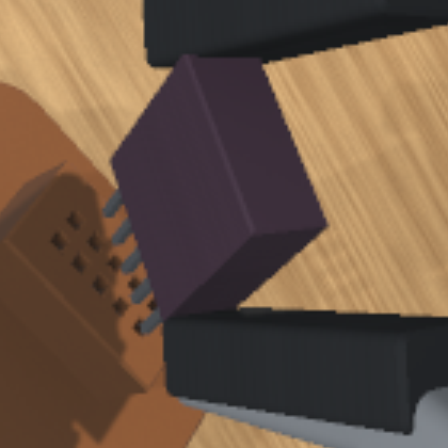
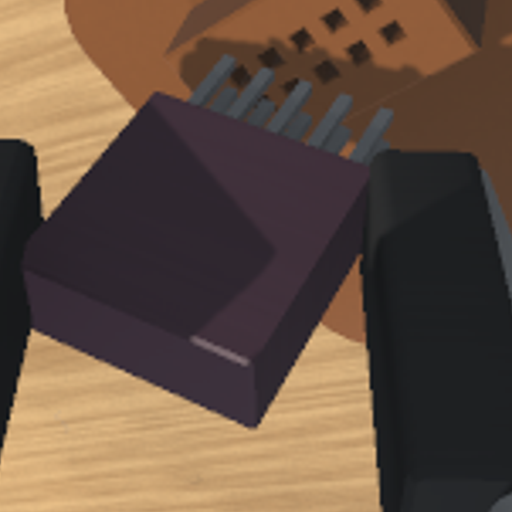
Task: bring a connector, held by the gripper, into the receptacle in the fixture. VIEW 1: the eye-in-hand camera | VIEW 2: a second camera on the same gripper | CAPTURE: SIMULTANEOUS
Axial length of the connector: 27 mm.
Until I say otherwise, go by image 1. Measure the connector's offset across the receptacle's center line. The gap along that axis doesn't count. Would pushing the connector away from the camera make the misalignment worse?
No

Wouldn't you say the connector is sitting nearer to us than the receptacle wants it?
Yes

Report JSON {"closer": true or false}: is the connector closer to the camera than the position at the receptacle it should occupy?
{"closer": true}

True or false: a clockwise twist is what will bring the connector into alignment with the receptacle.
False

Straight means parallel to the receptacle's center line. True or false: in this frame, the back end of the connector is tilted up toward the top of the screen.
True

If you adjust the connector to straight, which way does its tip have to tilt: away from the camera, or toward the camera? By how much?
Toward the camera, 8.0 degrees

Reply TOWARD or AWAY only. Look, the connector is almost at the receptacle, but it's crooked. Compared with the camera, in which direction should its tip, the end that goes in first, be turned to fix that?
TOWARD

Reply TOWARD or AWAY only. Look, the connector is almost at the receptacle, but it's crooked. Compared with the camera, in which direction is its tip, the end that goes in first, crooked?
AWAY
